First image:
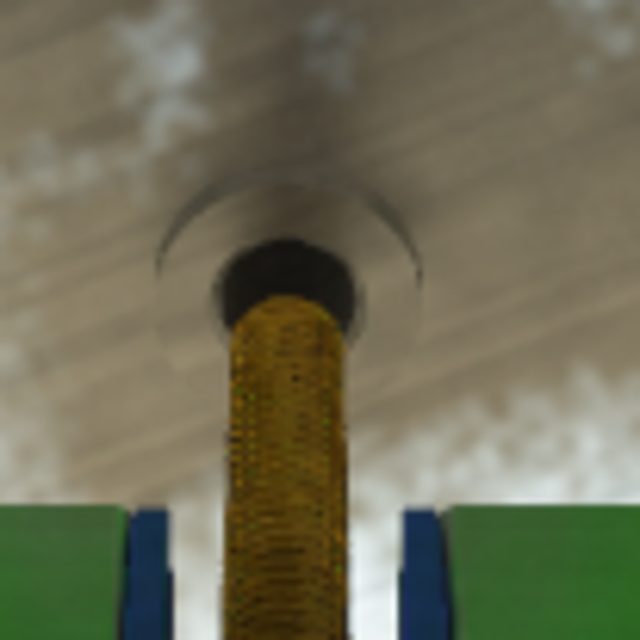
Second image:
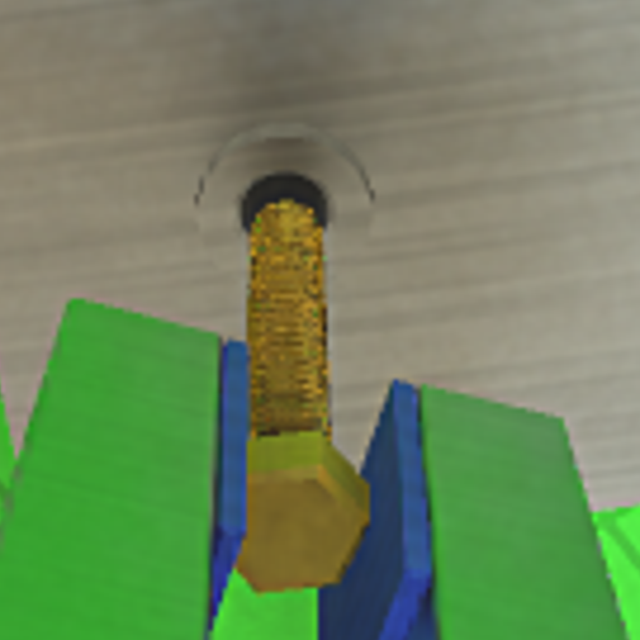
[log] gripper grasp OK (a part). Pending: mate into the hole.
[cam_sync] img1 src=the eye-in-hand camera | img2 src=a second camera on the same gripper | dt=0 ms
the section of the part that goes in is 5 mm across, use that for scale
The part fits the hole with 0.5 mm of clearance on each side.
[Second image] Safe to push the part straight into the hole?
Yes. It's lined up and straight, so guide it straight in.
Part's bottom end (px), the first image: (287, 345)
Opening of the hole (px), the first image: (287, 306)
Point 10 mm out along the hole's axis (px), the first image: (288, 413)
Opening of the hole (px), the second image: (284, 216)
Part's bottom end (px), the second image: (286, 233)
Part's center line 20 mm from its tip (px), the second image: (287, 384)
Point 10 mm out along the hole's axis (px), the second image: (284, 284)
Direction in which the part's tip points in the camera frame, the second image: [0.00, -0.36, 0.93]
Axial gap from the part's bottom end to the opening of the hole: 3.2 mm
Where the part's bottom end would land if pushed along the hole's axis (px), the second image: (286, 212)
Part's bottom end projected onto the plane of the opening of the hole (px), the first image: (287, 312)
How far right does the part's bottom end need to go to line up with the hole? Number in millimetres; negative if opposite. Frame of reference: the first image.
0.0
